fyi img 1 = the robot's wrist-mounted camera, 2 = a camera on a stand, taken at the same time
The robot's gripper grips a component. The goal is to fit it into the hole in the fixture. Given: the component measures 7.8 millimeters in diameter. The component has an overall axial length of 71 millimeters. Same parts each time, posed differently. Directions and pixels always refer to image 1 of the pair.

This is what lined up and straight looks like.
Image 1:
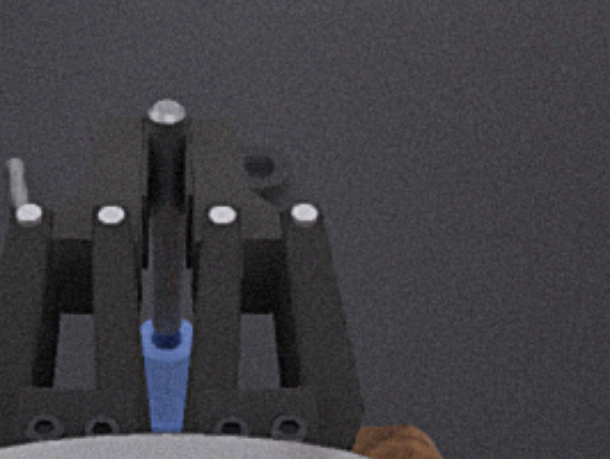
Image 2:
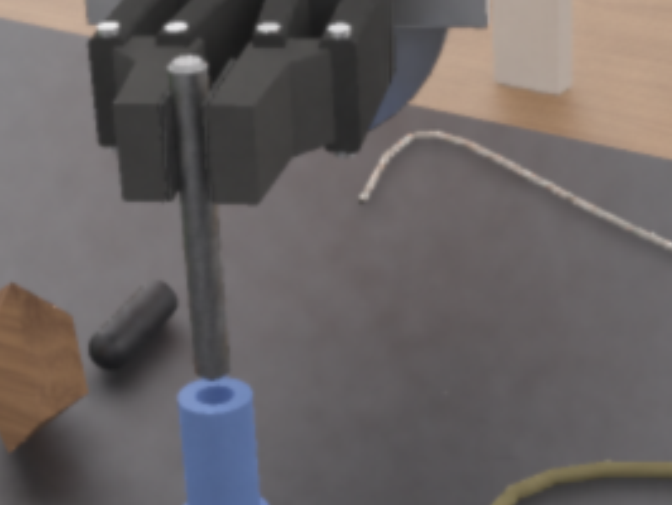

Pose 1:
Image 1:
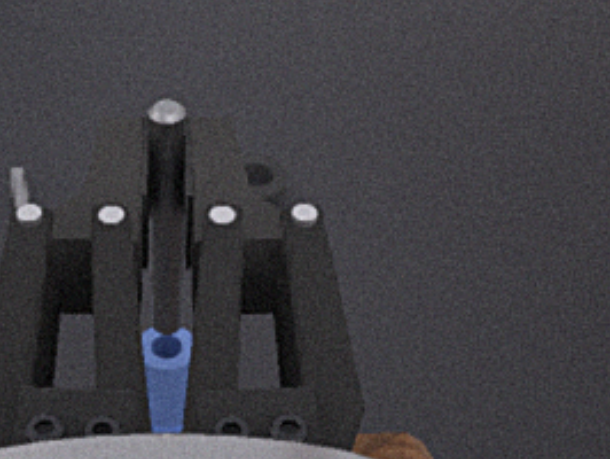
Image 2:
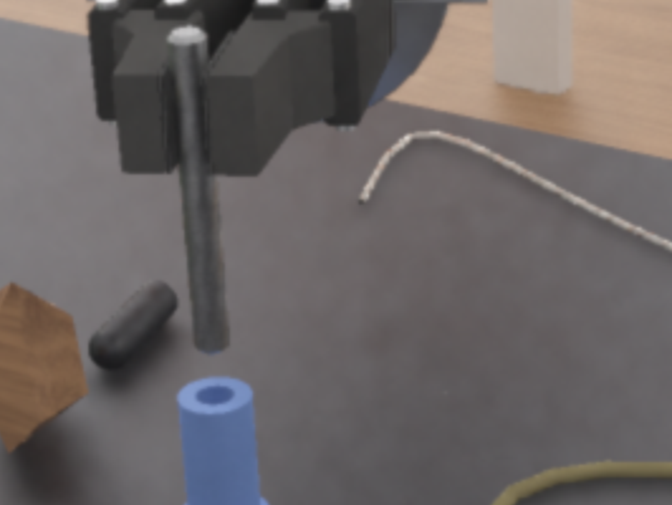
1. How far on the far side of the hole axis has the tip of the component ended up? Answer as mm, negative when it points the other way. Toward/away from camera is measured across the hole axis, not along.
-1.4

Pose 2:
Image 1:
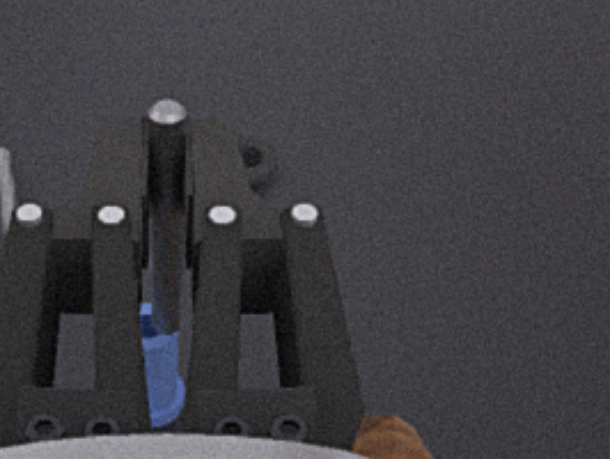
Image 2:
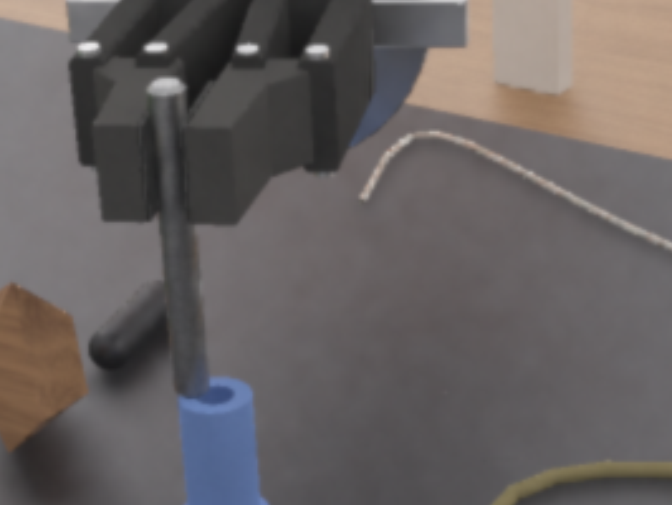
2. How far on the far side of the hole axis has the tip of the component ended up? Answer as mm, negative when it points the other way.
-0.4

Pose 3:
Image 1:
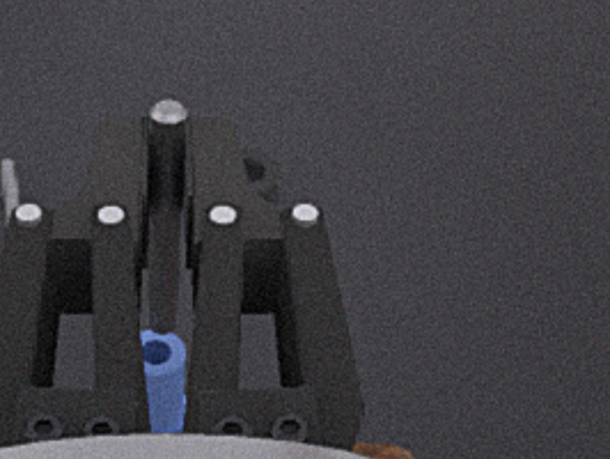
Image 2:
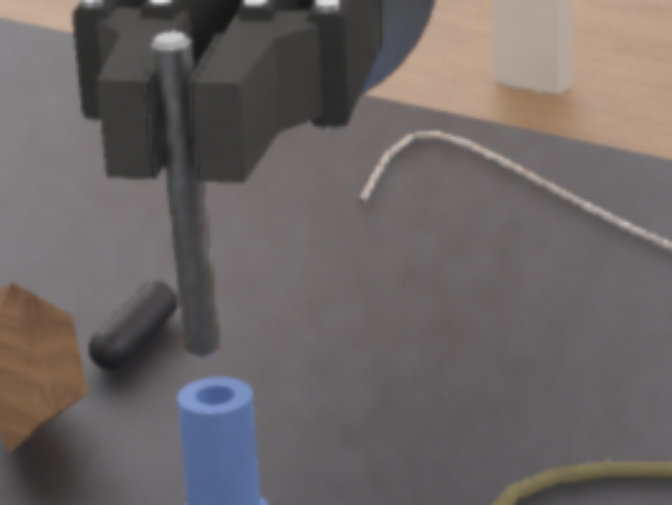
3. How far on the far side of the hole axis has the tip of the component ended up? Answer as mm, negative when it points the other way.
0.6
